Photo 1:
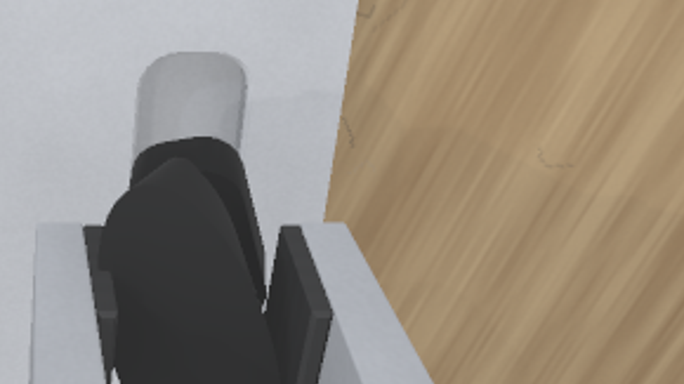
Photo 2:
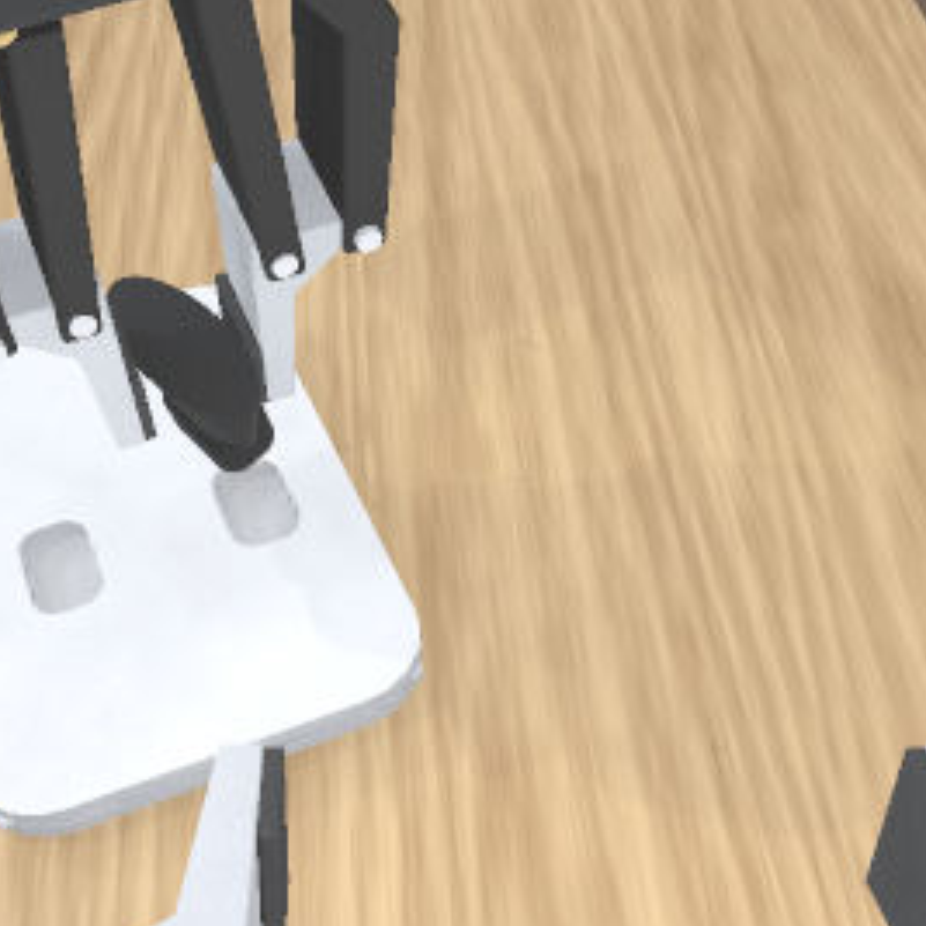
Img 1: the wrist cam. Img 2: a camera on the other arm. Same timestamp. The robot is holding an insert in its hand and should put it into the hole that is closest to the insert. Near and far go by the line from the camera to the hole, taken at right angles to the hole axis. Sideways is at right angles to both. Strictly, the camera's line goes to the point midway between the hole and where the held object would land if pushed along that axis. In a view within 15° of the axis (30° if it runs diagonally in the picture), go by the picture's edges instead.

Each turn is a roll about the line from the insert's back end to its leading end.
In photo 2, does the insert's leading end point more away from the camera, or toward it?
Away

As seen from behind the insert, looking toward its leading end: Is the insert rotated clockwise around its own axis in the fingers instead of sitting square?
No

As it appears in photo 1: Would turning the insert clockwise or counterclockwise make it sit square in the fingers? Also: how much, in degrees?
18 degrees clockwise

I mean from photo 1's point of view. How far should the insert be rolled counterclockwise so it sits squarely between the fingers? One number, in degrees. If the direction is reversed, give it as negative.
-18
